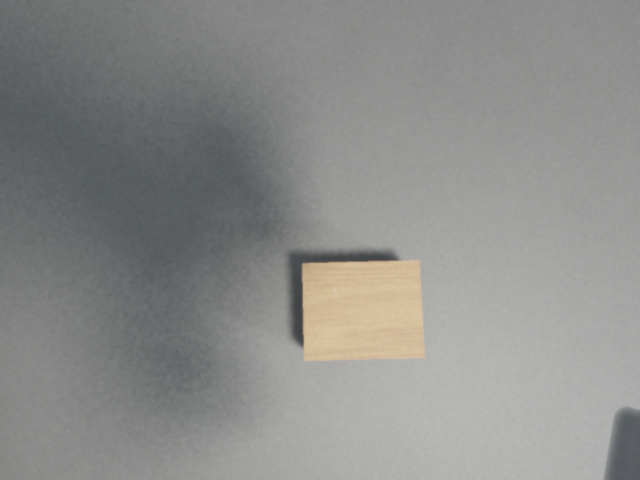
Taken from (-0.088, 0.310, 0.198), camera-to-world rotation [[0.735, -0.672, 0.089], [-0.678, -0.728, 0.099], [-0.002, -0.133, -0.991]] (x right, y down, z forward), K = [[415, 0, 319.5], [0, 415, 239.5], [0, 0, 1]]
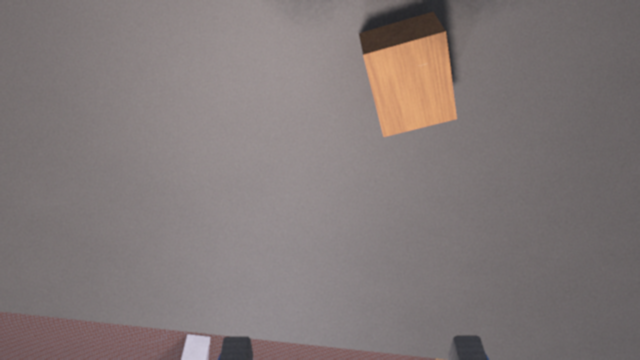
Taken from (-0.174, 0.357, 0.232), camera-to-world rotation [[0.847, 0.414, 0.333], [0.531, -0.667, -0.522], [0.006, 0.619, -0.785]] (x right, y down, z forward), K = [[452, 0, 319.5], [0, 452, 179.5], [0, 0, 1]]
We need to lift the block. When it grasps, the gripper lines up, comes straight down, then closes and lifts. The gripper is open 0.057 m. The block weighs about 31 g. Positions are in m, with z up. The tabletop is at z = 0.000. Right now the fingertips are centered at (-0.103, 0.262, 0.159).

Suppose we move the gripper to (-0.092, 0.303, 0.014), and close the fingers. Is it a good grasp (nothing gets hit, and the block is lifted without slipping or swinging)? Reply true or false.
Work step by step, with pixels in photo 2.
Open fingertips: (341, 51) and (455, 51)
Their height above the table: 0.014 m
Way in: clear.
The fingers overlap it by 0.014 m from their tips.
Width at the pads: 0.043 m
Once gripped, the pads press on it about 10° from head-on.
Weight: about 31 g
Center of mass: (407, 76), 0.014 m horizontally from the middle of where it's gripped
The pads can hold that.
Answer: true

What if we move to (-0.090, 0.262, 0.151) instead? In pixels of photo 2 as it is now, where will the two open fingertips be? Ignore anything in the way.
(292, 336) and (475, 335)

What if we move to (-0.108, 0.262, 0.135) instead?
(247, 274) and (421, 274)
